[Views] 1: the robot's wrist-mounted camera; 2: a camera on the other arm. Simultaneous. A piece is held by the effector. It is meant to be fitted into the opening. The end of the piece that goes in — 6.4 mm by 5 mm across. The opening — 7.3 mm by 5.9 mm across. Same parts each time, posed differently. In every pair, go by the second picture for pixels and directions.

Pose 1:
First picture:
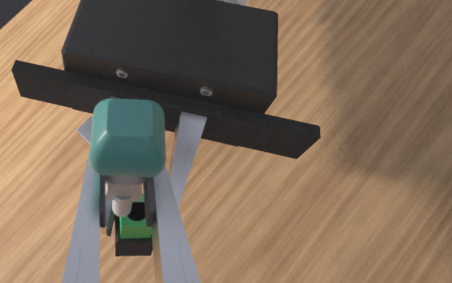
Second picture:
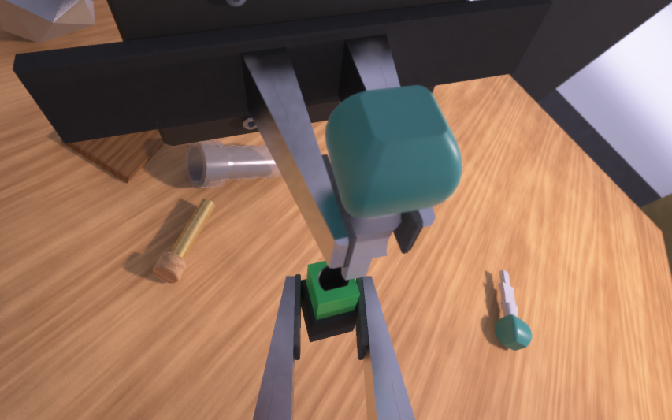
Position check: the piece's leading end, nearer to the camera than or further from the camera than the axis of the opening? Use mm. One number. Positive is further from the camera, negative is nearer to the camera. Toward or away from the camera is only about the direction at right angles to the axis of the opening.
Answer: 2.6
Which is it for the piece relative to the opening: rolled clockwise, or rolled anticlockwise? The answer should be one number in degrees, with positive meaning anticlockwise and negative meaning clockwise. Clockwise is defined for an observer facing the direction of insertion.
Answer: -4
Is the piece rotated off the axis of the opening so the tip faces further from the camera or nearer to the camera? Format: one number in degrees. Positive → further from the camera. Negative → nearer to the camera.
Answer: 0
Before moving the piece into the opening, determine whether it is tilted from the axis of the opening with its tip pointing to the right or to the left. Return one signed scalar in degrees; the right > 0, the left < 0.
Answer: 0
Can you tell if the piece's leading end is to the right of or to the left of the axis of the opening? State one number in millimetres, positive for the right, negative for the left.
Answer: 4.5
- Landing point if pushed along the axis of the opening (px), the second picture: (352, 274)
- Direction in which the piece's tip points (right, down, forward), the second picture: [-0.05, 0.56, 0.83]

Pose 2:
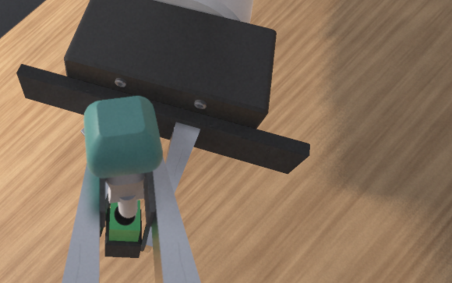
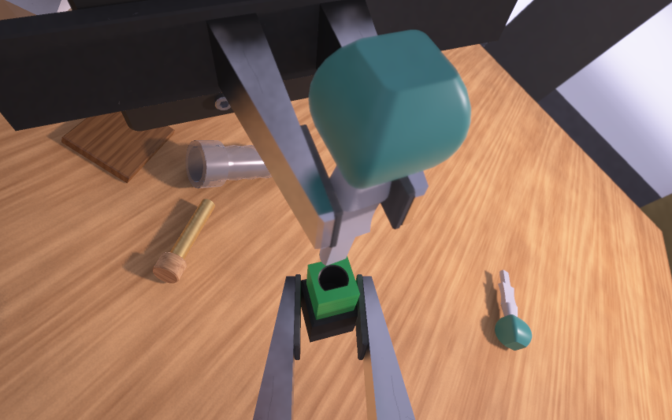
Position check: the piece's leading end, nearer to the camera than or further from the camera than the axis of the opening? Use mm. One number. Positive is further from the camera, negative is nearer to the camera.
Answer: 1.2
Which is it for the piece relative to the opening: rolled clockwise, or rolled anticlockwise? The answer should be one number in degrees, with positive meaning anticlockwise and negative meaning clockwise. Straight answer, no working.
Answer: 9
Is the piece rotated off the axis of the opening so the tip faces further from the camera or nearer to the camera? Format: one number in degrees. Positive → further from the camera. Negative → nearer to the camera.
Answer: -1
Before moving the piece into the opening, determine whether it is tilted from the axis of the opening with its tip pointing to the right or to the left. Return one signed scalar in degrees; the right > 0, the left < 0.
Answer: -4
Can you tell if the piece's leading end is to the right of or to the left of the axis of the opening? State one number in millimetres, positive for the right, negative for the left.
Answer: -1.4
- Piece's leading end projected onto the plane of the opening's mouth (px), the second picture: (329, 273)
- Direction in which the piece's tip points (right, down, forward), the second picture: [-0.13, 0.56, 0.82]

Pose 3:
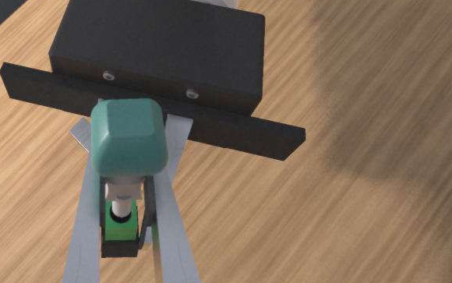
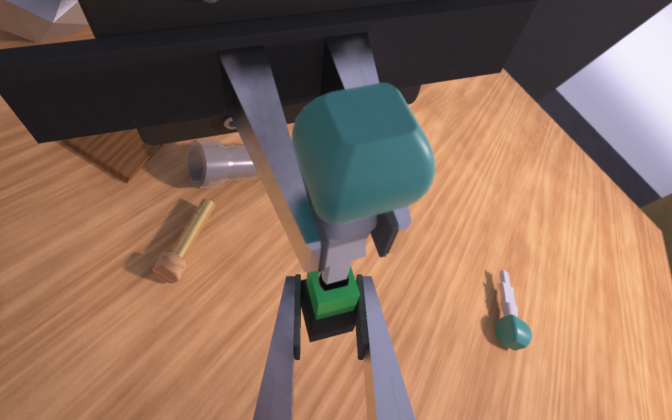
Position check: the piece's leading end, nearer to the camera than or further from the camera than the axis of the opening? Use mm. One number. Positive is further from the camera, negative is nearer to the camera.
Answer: -0.3
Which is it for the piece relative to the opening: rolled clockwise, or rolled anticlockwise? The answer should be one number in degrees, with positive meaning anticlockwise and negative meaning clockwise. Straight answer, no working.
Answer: 2
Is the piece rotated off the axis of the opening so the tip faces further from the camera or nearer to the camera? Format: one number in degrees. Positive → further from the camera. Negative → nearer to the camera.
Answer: 0
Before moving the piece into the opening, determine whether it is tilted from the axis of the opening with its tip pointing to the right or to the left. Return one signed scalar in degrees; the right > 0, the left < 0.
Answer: 0
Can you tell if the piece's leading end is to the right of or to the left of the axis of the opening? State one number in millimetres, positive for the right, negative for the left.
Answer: 0.0
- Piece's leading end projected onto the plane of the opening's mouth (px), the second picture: (333, 279)
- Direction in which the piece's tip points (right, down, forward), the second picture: [-0.05, 0.56, 0.83]

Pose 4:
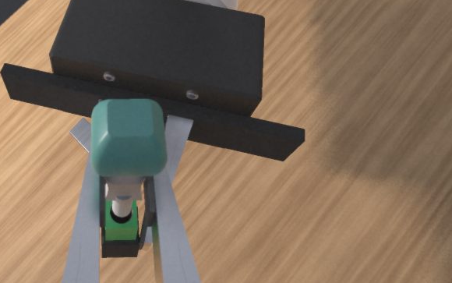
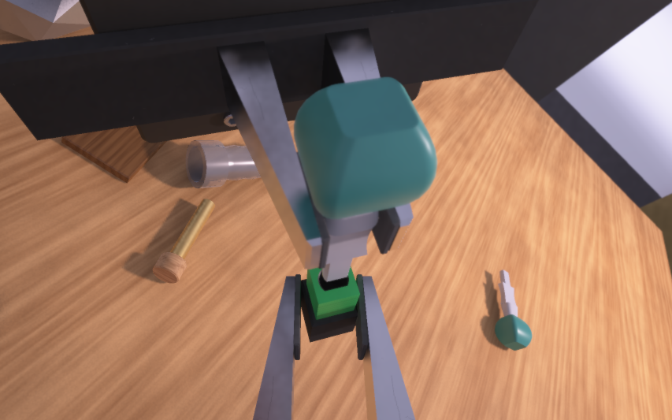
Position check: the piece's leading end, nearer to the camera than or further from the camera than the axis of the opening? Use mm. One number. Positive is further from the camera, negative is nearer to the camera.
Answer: 0.0
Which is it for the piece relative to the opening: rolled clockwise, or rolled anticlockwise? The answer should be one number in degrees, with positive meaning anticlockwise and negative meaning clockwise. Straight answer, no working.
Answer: 0
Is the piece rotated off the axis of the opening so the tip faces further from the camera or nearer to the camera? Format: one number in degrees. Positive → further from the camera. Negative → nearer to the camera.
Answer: 0
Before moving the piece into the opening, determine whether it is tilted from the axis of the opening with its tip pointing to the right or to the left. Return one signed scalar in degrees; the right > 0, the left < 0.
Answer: 0
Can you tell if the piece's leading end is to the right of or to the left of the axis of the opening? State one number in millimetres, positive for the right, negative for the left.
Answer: 0.0
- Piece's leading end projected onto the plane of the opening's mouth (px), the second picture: (333, 279)
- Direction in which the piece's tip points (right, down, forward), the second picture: [-0.05, 0.56, 0.83]
